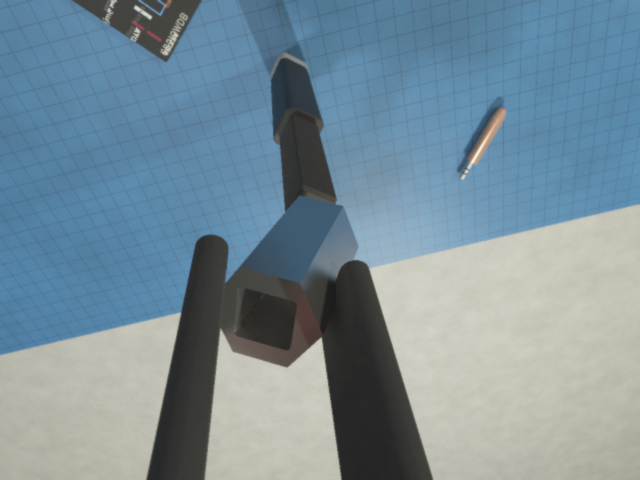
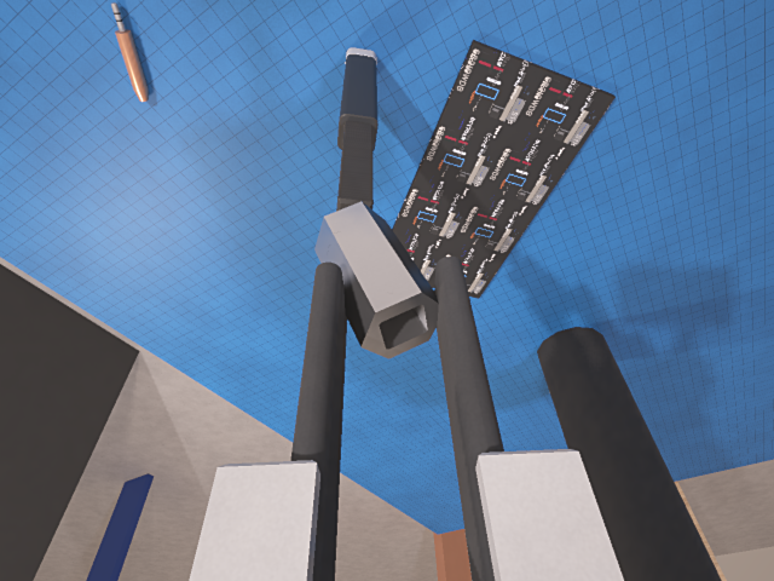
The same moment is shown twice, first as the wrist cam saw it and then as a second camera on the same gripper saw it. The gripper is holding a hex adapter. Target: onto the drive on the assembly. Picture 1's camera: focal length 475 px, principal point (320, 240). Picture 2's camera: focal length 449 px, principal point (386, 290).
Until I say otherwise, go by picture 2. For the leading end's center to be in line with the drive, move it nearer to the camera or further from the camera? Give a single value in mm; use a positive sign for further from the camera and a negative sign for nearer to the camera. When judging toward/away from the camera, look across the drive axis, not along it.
1
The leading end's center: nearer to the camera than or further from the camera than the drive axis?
nearer
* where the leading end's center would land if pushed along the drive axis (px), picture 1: (312, 214)
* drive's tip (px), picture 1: (311, 209)
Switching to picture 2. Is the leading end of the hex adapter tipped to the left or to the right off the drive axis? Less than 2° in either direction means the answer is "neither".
left
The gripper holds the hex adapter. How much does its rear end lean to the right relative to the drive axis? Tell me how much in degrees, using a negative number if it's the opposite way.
21.5
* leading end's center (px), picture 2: (350, 234)
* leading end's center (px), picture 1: (315, 235)
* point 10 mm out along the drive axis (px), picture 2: (353, 233)
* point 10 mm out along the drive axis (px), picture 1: (314, 226)
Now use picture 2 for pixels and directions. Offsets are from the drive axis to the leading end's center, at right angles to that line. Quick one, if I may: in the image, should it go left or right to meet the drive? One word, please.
right
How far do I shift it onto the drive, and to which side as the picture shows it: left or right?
1 mm to the right
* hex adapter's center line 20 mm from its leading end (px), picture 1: (296, 267)
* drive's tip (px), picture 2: (353, 217)
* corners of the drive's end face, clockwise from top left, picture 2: (340, 202), (370, 206), (366, 230), (337, 227)
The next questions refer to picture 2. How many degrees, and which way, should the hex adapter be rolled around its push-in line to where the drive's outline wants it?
19.0° clockwise.
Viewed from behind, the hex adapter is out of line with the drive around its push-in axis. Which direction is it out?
Counterclockwise
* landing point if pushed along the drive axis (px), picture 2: (351, 213)
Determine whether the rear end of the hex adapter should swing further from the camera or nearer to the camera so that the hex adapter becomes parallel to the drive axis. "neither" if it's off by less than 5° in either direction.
neither
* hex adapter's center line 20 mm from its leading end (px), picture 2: (372, 272)
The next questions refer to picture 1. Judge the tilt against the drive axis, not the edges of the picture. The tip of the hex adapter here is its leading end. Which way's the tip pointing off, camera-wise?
Away from the camera.
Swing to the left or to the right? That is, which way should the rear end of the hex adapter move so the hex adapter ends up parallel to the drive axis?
right
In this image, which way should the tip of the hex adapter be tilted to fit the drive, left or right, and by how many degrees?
Left, 18.3 degrees
